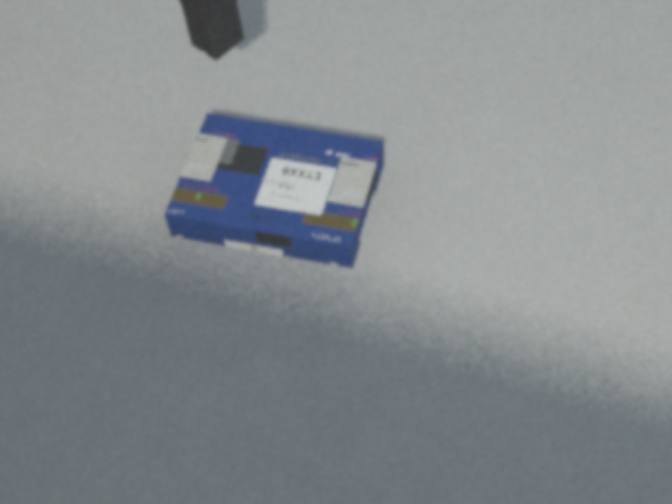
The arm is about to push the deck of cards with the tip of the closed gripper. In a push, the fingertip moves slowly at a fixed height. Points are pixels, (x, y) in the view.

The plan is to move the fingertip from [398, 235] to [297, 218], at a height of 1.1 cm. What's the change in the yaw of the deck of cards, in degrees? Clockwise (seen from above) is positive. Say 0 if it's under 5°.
22

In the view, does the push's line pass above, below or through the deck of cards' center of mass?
Below it

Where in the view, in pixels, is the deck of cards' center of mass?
[278, 188]

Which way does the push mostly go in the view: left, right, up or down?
left
